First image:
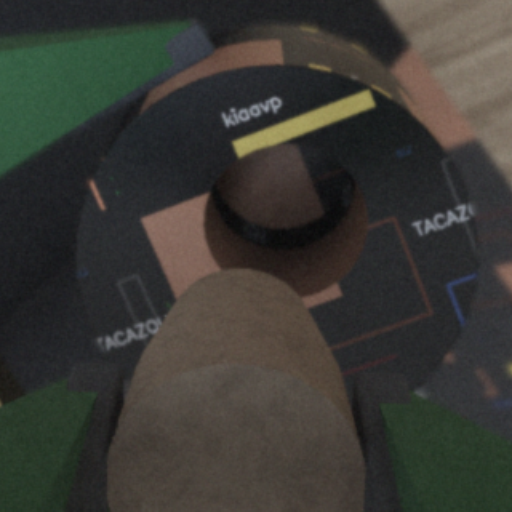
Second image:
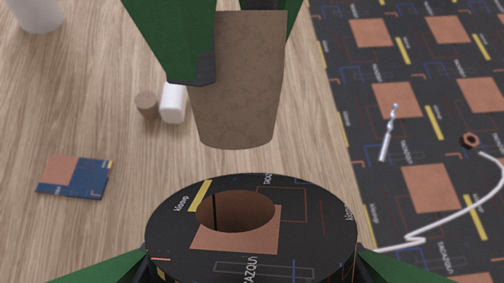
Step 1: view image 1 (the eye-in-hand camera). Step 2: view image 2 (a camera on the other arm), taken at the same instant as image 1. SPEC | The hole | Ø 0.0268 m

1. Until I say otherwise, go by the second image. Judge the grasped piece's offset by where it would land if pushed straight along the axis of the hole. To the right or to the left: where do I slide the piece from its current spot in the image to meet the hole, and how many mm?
To the left, 1 mm
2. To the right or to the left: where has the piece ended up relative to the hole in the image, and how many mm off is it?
To the right, 1 mm
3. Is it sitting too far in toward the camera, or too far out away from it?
Too far in toward the camera
